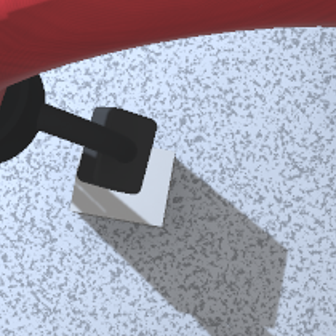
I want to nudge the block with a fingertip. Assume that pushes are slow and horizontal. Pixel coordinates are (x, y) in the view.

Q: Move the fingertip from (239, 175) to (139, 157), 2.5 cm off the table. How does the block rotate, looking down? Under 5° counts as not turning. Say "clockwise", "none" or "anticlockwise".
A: anticlockwise

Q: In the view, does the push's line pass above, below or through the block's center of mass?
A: Above it

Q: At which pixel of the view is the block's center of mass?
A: (124, 183)
